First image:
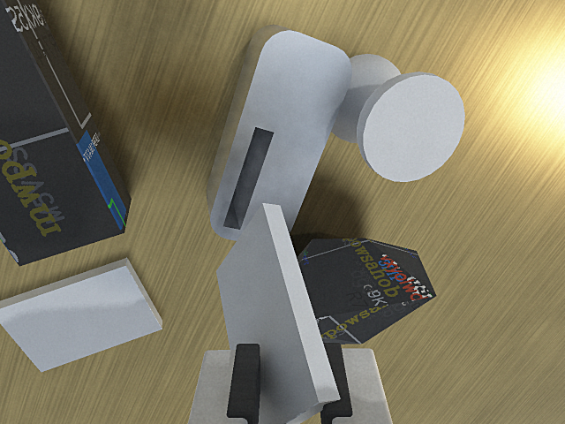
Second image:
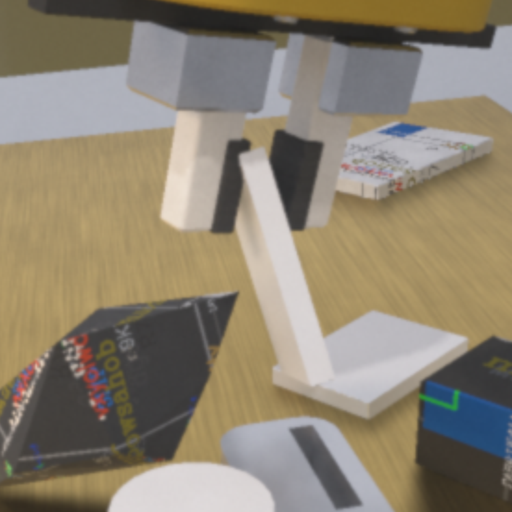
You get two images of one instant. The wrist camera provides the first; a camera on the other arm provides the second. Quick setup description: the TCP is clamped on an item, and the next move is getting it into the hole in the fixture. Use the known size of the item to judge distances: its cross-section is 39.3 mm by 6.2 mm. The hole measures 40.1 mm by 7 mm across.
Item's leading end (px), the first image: [245, 240]
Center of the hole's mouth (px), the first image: [247, 181]
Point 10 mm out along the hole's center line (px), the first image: [251, 192]
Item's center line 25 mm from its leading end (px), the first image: [261, 308]
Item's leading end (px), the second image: [306, 375]
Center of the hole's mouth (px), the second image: [323, 464]
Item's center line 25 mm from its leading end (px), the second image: [277, 283]
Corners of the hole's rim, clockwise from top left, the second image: [288, 428], [312, 424], [363, 505], [336, 509]
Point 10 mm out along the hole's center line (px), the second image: [324, 431]
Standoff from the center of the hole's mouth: 19.6 mm
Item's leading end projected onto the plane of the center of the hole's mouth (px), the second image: [305, 438]
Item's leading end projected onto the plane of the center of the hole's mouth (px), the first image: [238, 213]

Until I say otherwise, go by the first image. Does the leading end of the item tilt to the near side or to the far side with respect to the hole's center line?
Near side

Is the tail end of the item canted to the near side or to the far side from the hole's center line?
Far side

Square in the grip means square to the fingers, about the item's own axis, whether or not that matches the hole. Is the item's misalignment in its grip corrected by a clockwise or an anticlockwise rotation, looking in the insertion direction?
Anticlockwise

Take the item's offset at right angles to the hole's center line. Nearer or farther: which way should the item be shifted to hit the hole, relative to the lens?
Nearer

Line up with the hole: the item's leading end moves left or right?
Right

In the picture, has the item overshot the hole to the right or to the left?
It has overshot to the left.

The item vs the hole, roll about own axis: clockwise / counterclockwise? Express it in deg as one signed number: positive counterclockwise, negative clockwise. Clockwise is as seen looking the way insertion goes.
-2

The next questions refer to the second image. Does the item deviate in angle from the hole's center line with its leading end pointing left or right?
Right

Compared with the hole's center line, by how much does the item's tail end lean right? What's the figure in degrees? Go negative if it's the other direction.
-17
